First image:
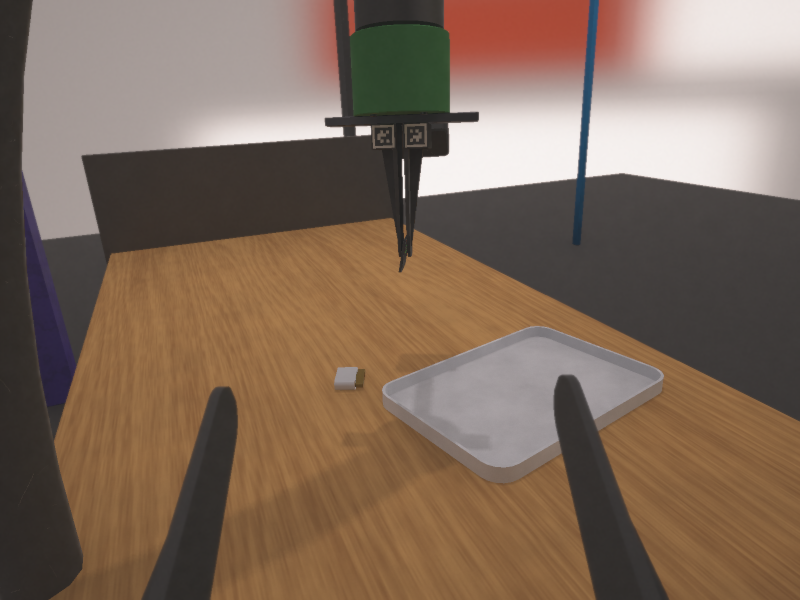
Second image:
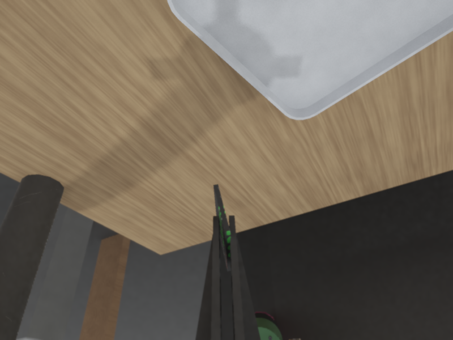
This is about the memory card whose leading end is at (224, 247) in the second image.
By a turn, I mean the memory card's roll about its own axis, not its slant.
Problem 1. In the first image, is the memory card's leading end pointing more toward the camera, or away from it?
toward
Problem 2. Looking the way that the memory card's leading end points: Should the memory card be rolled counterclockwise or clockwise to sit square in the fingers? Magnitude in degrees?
10° clockwise
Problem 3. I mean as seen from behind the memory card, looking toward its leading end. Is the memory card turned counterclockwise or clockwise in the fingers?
counterclockwise
